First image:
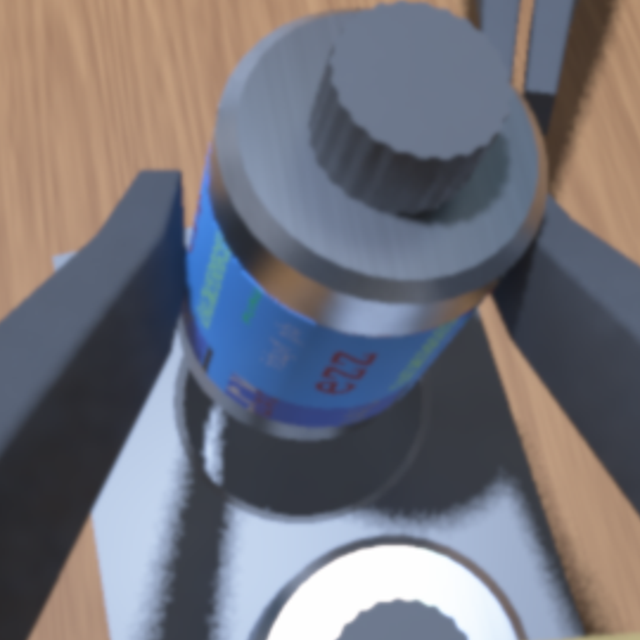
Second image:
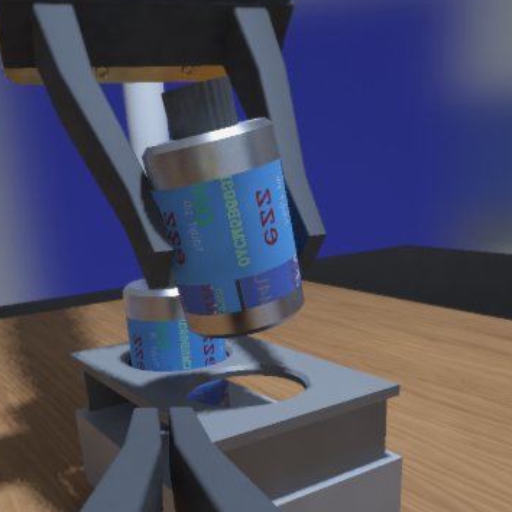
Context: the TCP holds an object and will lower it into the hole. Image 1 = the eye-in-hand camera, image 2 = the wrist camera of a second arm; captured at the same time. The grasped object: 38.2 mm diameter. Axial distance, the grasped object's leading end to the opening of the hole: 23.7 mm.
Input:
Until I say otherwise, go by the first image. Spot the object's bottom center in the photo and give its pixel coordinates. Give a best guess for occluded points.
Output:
(303, 320)
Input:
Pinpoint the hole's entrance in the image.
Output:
(304, 391)
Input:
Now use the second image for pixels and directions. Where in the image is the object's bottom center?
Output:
(246, 317)
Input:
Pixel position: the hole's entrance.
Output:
(245, 383)
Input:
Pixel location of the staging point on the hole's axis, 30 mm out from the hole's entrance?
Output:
(240, 296)
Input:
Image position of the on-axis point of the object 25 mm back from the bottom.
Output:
(229, 240)
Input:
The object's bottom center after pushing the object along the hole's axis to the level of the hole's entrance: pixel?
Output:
(250, 387)
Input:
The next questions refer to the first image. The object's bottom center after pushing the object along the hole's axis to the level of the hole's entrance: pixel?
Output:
(303, 367)
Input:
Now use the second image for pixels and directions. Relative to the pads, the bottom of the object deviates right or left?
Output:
Right
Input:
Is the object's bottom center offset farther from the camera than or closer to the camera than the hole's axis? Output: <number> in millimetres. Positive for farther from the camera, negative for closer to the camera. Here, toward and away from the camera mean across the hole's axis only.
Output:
-4.0
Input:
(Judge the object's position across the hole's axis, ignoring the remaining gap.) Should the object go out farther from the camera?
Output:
Yes
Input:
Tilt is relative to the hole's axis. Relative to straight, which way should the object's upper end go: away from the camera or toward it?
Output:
Its upper end should go away from the camera.
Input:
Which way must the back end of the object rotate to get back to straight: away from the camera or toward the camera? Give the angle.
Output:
Away from the camera, 4.7°
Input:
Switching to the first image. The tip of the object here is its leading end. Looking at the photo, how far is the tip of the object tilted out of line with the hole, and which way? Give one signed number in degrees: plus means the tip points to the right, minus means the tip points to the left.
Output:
-10.2°
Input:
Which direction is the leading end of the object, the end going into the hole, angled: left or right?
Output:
left
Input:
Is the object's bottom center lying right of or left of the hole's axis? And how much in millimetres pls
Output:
0.2 mm left
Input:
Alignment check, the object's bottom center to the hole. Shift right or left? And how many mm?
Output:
0.2 mm right
